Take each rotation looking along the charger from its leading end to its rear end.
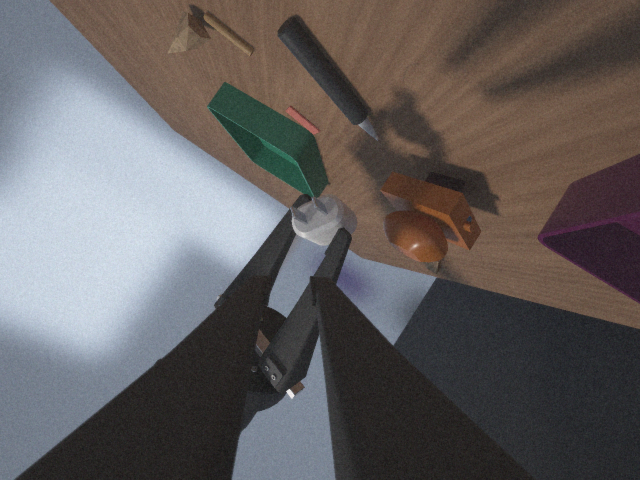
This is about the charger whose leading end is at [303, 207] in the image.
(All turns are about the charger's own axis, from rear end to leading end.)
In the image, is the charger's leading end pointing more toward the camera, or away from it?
toward

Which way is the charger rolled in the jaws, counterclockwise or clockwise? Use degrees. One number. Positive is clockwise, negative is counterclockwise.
26

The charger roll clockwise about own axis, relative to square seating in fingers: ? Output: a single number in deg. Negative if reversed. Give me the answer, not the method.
26
